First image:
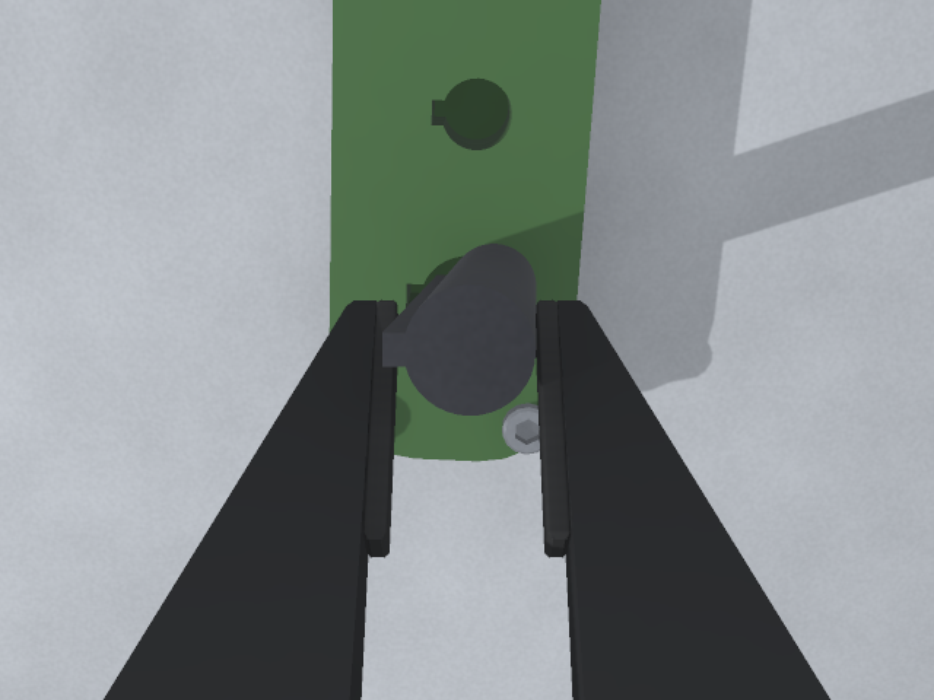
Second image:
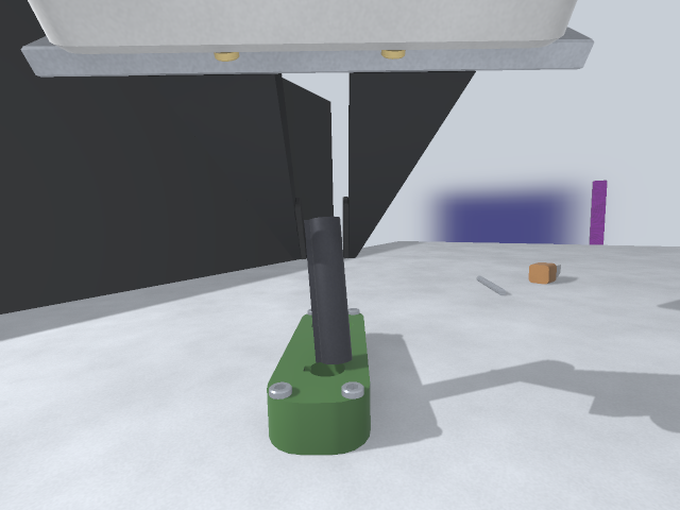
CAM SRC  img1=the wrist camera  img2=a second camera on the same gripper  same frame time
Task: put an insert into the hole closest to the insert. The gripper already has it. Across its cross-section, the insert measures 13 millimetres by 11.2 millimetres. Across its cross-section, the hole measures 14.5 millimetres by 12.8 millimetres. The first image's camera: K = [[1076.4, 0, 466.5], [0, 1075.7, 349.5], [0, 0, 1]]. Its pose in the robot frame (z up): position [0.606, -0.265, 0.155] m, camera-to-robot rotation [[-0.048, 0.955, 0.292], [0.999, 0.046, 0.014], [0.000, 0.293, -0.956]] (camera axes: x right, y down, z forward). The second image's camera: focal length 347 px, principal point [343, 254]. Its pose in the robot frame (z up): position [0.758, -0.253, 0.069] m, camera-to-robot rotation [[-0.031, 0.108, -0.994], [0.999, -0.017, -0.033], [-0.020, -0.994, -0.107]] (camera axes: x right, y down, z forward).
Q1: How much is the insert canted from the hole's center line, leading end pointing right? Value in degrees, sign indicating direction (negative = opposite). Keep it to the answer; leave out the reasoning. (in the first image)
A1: 4

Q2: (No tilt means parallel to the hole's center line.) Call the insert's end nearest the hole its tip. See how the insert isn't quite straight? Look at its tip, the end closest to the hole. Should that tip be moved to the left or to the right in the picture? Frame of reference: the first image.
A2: Left

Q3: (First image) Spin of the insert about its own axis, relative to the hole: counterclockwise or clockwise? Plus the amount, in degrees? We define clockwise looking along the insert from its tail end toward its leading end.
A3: counterclockwise, 3°

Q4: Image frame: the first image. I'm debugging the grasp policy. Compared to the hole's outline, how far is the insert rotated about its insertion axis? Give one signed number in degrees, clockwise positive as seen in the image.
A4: -3°

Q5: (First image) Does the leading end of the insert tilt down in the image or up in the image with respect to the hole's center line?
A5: down

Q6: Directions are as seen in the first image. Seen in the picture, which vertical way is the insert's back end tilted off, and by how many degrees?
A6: Up, 7°

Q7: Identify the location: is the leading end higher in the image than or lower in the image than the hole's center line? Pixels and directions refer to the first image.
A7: higher

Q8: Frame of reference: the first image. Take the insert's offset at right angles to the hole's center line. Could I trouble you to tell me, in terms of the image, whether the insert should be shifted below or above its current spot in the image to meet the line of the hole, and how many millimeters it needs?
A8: Below, 2.7 mm

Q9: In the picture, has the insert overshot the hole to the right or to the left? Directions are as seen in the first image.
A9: It has overshot to the right.

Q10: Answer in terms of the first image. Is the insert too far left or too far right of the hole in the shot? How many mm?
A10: Right, 3.4 mm
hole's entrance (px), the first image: [467, 303]
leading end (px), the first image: [493, 286]
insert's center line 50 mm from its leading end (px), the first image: [469, 349]
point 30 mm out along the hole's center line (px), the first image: [467, 373]
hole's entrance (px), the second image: [327, 368]
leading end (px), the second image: [336, 359]
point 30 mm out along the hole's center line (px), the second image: [325, 284]
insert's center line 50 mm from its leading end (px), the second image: [324, 220]
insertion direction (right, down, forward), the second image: [0.02, 0.99, 0.11]
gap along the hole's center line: 1.9 mm
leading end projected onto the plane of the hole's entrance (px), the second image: [336, 364]
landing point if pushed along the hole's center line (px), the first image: [493, 283]
